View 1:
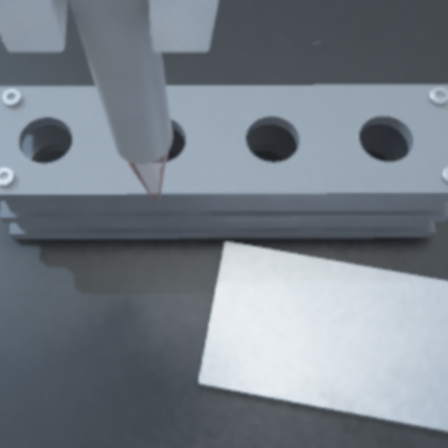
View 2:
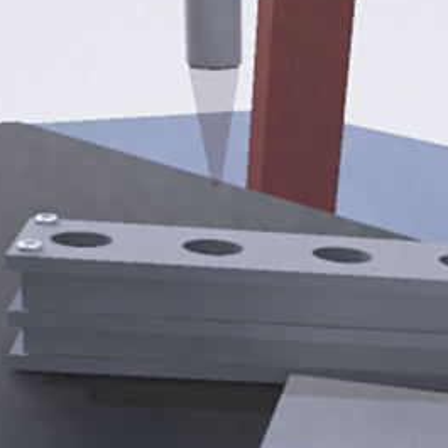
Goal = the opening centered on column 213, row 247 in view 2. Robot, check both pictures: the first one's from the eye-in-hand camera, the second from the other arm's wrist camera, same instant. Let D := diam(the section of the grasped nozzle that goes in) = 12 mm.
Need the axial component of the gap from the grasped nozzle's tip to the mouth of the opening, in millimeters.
24.8 mm

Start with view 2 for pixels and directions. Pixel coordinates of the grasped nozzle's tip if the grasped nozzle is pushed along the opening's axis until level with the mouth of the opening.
[211, 282]

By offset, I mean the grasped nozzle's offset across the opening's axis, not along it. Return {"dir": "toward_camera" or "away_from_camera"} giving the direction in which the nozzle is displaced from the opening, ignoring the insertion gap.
{"dir": "toward_camera"}

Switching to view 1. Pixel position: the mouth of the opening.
[159, 139]

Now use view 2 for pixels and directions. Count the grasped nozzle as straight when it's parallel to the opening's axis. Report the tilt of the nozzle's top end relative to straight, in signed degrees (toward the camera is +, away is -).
+3°

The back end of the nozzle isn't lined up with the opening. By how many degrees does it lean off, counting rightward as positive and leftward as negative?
-4°

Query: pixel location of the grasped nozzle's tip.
[216, 185]

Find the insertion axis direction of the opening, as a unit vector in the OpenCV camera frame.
[-0.08, 0.91, 0.41]

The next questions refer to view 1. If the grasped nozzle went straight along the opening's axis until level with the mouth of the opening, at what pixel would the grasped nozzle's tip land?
[158, 236]

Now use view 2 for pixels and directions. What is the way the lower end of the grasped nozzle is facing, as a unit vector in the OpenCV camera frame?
[-0.01, 0.89, 0.46]

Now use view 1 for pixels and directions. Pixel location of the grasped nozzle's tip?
[155, 196]

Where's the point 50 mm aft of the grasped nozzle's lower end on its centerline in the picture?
[129, 78]

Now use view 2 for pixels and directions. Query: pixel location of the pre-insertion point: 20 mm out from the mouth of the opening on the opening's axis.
[216, 176]

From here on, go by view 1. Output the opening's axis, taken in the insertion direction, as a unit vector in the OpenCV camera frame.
[0.00, 0.31, 0.95]

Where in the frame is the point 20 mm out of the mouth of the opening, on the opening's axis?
[157, 99]

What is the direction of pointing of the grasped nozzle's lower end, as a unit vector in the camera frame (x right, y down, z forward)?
[0.07, 0.27, 0.96]

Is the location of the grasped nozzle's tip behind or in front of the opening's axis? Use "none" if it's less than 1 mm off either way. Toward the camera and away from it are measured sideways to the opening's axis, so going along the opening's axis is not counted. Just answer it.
in front

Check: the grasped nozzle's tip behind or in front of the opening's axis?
in front
